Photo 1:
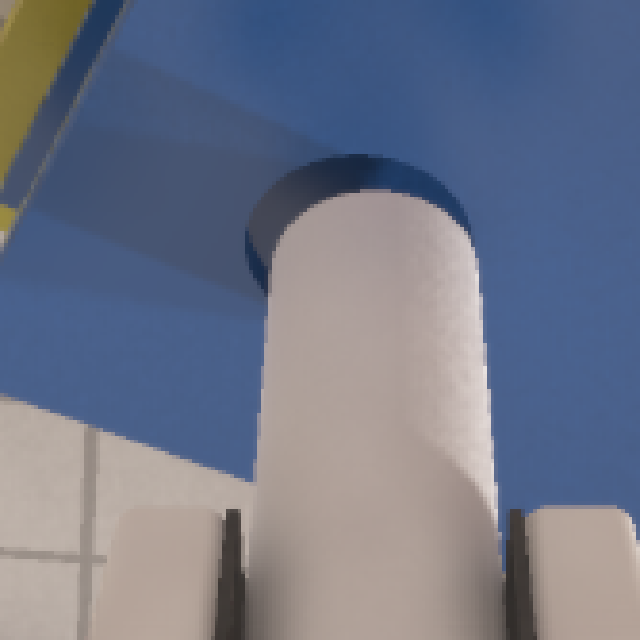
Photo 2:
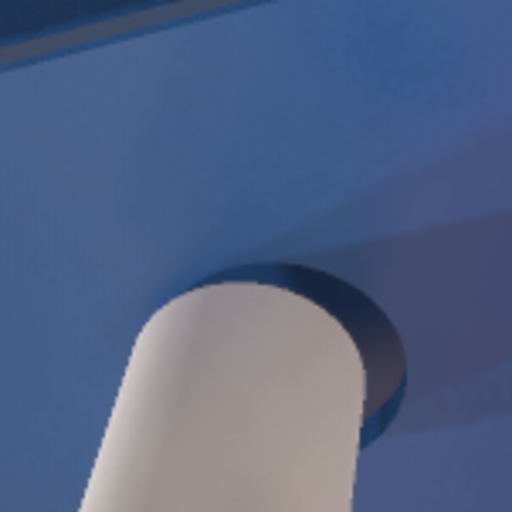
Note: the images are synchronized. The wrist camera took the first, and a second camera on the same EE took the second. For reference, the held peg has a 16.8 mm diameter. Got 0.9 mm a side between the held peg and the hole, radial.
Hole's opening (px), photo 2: (278, 369)

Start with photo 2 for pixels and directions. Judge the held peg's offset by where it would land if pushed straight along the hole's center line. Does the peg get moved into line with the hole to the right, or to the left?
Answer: right

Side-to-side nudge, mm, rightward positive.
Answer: 2.0 mm
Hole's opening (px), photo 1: (358, 246)
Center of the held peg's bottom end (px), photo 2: (247, 379)
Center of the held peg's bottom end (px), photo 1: (374, 272)
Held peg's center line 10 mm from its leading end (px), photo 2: (221, 498)
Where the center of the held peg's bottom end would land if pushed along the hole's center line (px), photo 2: (250, 366)
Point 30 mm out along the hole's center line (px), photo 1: (352, 578)
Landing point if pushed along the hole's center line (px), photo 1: (374, 261)
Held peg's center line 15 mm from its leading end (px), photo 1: (374, 423)
